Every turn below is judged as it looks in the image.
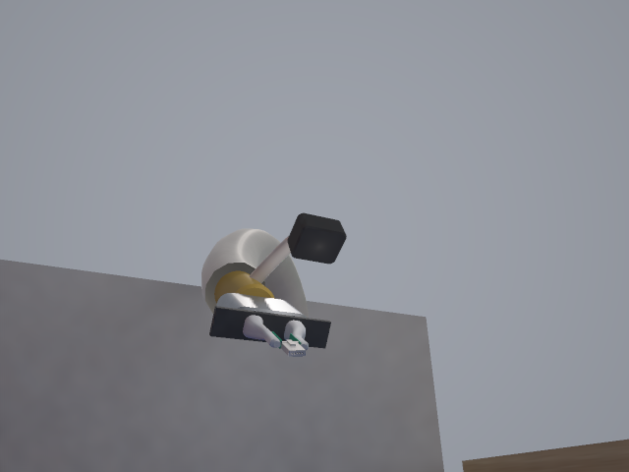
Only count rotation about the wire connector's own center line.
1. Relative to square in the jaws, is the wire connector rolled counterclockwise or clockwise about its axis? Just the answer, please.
Counterclockwise
